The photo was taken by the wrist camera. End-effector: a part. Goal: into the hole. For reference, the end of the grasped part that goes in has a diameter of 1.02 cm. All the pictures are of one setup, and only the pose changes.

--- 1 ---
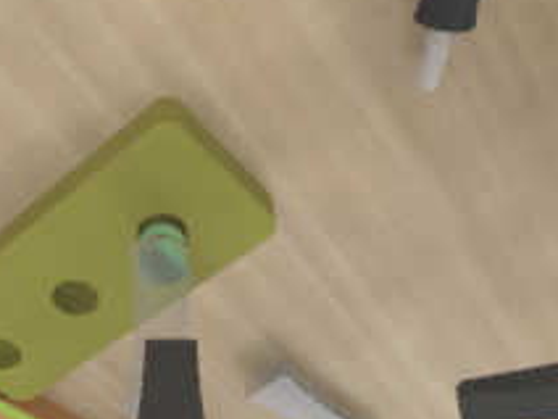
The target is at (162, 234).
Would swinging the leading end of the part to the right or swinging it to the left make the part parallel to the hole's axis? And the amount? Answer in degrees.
0 deg

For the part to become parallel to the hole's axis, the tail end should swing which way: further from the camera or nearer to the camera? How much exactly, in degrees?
0 deg
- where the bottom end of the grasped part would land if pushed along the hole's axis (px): (162, 234)
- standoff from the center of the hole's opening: 3 mm

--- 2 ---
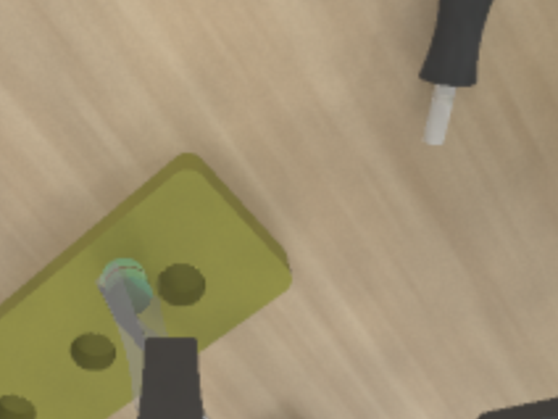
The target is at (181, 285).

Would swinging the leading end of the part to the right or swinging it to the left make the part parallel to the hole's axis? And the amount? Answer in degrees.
right, 15 deg
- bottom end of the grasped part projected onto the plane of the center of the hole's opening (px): (123, 272)
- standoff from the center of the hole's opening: 2 mm

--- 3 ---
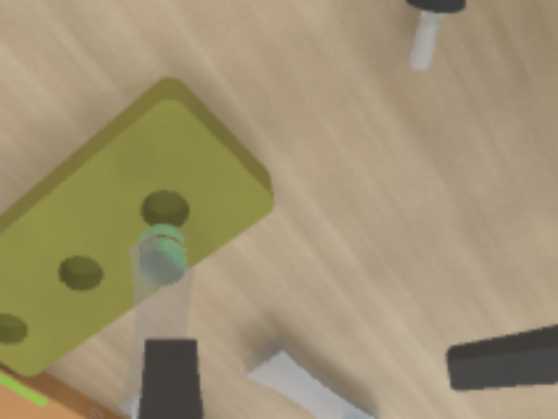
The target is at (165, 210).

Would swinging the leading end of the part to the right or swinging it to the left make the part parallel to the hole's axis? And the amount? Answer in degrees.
0 deg

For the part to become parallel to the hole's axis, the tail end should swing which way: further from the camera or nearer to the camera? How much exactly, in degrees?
0 deg
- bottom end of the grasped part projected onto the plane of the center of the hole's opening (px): (163, 210)
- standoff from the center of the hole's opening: 12 mm
